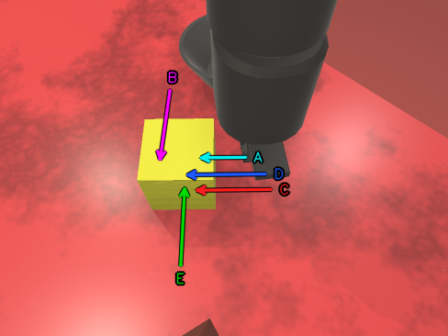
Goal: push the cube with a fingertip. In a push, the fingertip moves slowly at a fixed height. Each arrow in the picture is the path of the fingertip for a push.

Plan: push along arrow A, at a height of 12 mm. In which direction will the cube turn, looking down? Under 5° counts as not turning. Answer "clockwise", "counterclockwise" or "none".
counterclockwise
